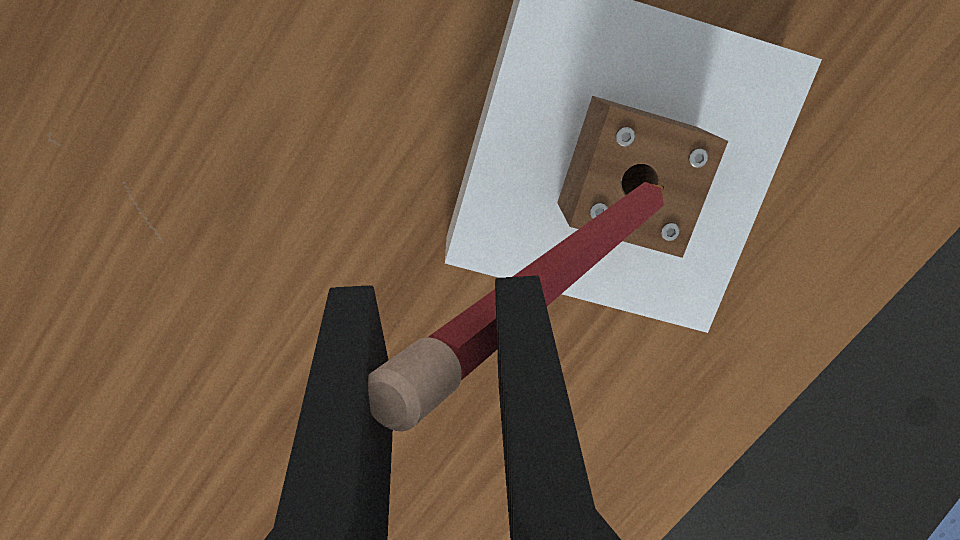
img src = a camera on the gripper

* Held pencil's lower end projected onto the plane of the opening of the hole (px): (650, 177)
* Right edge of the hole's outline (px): (658, 182)
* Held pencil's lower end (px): (662, 187)
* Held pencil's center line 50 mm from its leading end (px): (579, 252)
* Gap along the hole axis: 10.5 mm
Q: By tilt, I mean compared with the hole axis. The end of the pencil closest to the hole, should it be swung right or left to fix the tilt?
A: It should be swung left.
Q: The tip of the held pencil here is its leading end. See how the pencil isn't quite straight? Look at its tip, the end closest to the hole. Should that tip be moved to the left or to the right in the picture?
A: Left
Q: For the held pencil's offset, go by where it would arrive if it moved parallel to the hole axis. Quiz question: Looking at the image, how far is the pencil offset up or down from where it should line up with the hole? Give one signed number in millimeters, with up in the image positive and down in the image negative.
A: +1.1 mm
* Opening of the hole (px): (640, 182)
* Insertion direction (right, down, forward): [-0.02, -0.32, 0.95]
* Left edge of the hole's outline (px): (621, 182)
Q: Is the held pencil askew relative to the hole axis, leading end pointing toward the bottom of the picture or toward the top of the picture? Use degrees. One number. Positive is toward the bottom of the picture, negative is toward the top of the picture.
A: -1
